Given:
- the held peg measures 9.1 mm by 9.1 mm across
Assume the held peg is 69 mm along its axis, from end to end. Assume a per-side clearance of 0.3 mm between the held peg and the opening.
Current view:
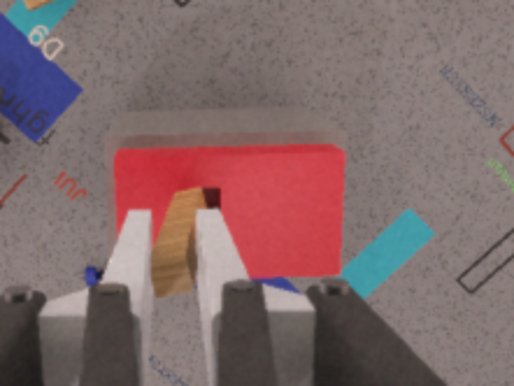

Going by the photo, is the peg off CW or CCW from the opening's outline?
It's off 13° CCW.
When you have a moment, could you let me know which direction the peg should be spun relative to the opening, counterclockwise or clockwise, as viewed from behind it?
Clockwise
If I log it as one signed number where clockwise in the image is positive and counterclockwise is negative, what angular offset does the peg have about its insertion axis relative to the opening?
-13°
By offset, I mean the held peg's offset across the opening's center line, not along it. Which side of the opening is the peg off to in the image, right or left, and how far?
Left, 5.3 mm
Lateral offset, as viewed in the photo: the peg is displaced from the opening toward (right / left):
Left
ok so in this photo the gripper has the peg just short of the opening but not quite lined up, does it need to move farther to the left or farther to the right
farther to the right
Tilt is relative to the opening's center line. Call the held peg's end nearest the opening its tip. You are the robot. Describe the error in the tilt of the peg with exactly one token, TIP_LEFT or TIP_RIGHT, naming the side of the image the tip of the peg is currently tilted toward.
TIP_RIGHT
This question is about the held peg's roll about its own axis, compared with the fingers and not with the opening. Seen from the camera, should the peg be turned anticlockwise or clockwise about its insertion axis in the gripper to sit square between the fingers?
Clockwise
